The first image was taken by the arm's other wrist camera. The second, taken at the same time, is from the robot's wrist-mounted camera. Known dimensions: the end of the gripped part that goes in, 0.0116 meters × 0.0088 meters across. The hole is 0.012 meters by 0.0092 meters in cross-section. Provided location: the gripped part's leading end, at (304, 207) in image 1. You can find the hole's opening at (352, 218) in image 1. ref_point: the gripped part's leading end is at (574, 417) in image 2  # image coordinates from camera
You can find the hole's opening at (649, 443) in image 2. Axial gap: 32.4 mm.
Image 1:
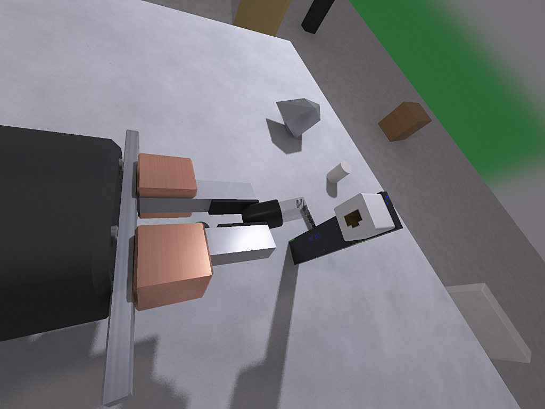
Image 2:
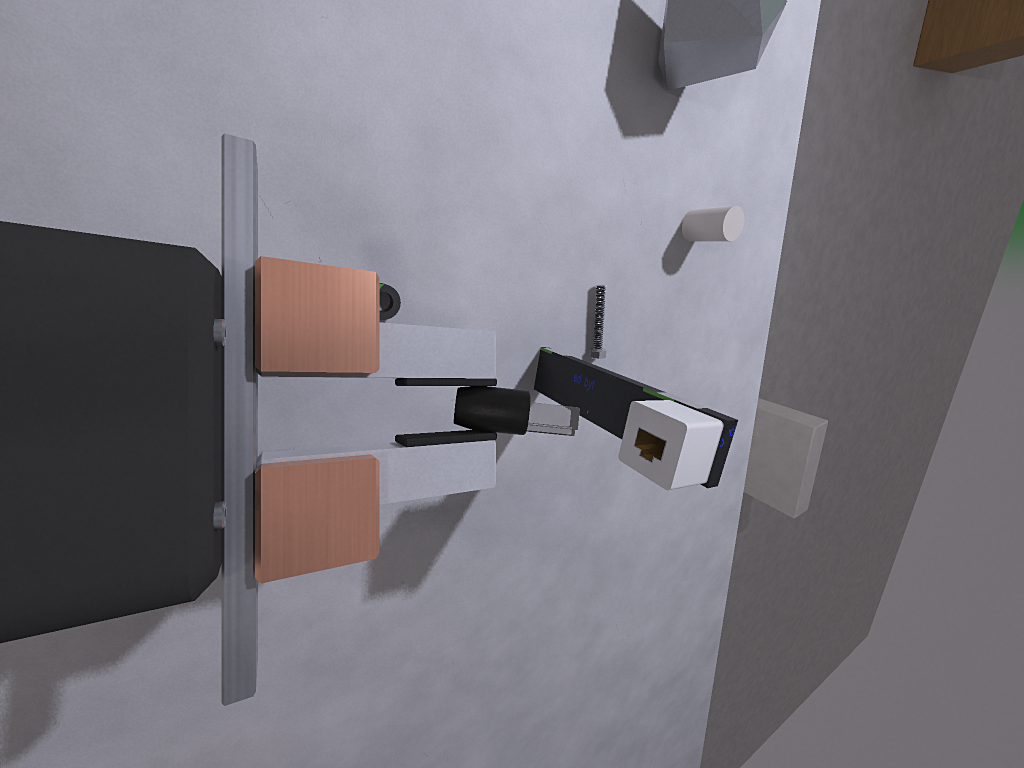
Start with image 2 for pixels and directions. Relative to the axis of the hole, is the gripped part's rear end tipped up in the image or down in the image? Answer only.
up

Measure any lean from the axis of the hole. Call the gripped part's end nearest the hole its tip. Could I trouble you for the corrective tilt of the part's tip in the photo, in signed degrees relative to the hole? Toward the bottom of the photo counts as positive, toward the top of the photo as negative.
-10°

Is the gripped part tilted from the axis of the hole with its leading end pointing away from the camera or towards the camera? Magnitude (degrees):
towards, 25°

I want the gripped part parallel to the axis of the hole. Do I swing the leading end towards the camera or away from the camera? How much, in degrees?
away, 25°

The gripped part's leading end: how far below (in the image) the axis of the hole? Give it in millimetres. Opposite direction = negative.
-10

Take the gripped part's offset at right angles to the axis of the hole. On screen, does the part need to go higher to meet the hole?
No

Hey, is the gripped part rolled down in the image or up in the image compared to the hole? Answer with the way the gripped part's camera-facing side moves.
up

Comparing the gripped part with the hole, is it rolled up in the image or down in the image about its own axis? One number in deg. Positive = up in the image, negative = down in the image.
17
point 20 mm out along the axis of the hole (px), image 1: (329, 219)
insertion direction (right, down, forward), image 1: [0.86, 0.00, 0.50]
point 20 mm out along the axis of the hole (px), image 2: (606, 448)
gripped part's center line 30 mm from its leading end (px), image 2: (477, 407)
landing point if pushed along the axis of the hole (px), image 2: (647, 413)
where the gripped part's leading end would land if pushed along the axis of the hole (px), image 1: (343, 206)

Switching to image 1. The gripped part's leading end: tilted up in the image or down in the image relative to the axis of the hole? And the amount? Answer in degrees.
up, 11°

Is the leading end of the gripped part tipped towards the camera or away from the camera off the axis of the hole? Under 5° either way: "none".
towards

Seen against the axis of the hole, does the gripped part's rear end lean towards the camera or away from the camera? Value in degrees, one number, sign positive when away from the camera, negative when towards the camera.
25
